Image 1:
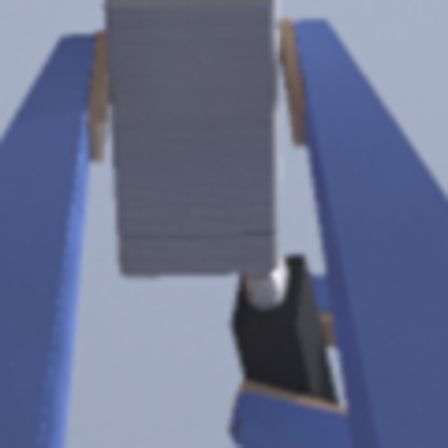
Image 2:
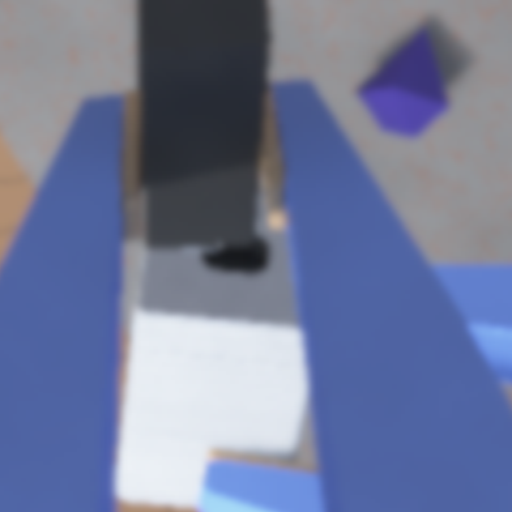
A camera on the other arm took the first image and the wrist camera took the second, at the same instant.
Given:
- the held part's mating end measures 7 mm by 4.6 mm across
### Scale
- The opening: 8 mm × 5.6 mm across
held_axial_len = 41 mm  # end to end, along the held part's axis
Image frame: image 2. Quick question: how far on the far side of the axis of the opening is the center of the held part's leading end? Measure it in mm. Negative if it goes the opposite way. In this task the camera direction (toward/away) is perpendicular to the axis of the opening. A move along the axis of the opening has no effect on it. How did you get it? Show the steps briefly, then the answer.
Image 2: tip at (198, 231), opening at (236, 251)
Image 1: tip at (262, 261), opening at (204, 215)
Let g be the gap along the axis, d the offset away from image 2's camera, and s the offset to the right in image 2
s ≈ -4.7 mm
In image 2 it looks 1.5 mm out along the axis: 0.62 g + 0.79 d + 0.02 s = 1.5
In image 1 it looks 6.5 mm out along the axis: 0.77 g - 0.03 d + 0.64 s = 6.5
Solving: g = 12.1 mm, d = -7.4 mm
=> -7.4

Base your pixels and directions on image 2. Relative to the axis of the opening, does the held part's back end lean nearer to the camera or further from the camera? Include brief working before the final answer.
If it were straight, the held part would be seen about 39° from end-on
It's seen about 29° from end-on
Its back end leans 39 - 29 = 10° nearer to the camera, so its tip points further from the camera
=> Nearer

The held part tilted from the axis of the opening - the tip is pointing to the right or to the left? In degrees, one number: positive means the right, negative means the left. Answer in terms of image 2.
3

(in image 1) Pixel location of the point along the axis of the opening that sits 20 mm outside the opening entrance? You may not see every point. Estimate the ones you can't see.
(208, 337)

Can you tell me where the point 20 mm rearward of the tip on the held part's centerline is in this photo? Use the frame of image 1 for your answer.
(287, 366)

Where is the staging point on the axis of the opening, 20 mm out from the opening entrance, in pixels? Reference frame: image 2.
(254, 138)

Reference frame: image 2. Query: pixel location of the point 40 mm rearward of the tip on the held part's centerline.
(202, 12)

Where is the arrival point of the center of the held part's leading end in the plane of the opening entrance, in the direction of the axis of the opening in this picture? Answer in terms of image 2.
(189, 299)

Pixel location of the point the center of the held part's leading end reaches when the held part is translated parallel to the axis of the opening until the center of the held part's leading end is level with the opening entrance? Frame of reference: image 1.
(261, 188)

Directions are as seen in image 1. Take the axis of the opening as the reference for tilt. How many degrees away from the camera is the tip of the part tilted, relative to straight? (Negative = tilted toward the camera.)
-3°
